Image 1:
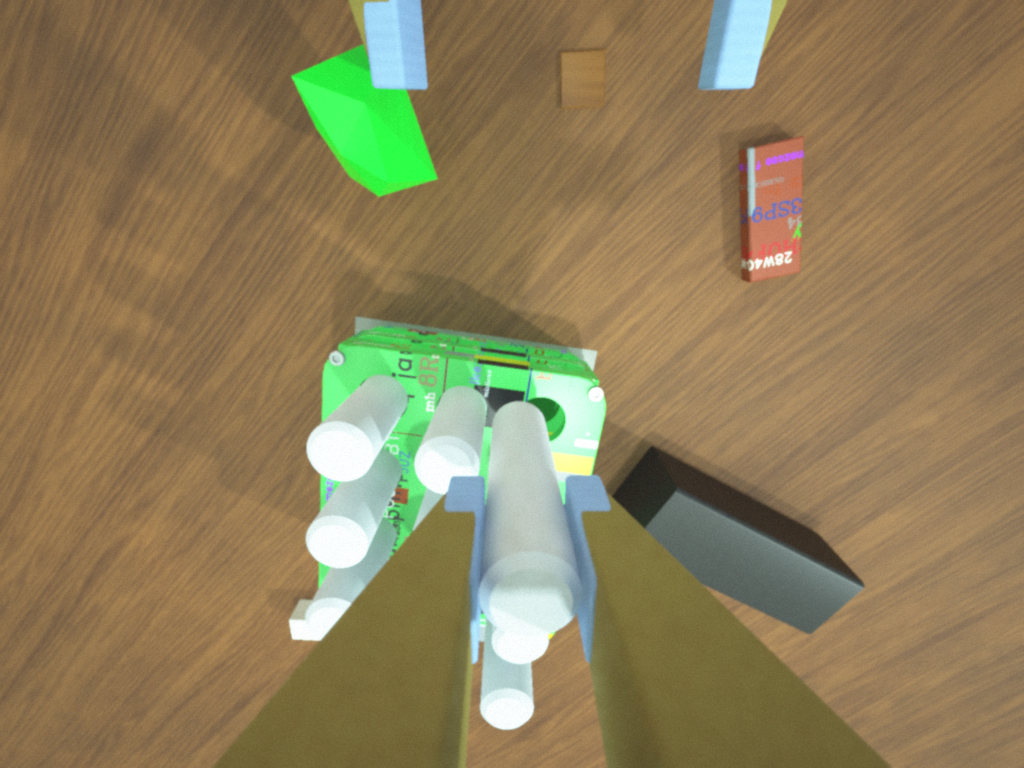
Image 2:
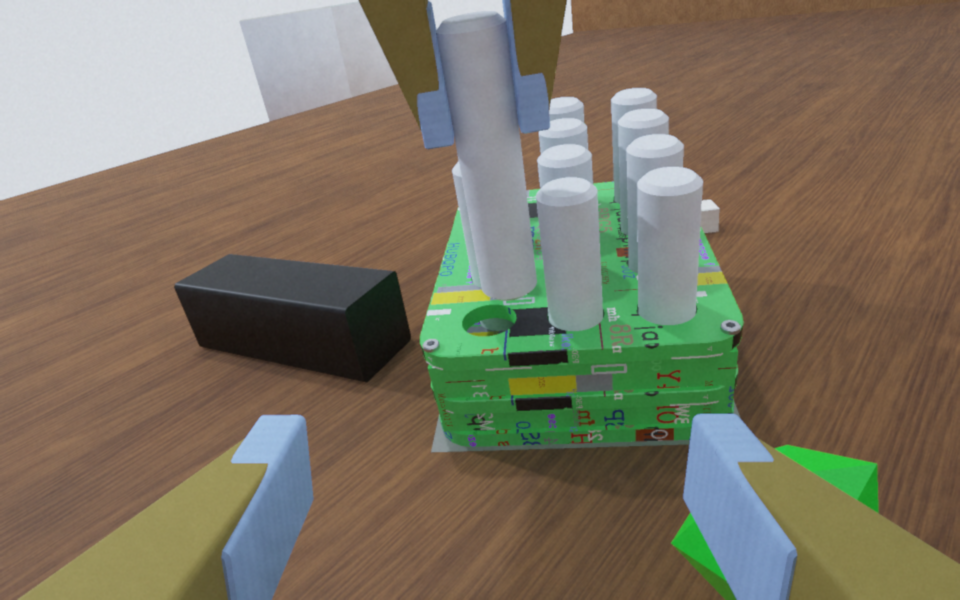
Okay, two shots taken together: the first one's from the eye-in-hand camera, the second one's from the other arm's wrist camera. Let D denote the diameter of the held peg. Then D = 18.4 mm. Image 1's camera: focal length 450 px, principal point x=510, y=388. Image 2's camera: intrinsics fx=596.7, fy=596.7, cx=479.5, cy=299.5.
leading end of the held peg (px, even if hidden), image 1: x=518, y=424
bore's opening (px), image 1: x=540, y=420
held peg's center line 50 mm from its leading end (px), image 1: x=524, y=500
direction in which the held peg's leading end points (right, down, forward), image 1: [-0.01, -0.30, 0.95]
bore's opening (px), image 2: x=488, y=319
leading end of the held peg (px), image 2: x=509, y=288
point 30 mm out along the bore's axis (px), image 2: x=475, y=245
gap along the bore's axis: 14.3 mm
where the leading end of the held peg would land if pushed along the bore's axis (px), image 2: x=514, y=323
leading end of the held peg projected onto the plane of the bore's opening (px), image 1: x=517, y=410
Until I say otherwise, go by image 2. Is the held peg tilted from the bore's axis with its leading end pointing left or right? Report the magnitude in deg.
right, 0.2°
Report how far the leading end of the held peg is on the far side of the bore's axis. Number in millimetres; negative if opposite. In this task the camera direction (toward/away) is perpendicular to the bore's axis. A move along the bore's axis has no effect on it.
-4.5
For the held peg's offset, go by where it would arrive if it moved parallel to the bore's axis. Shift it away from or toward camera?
Away
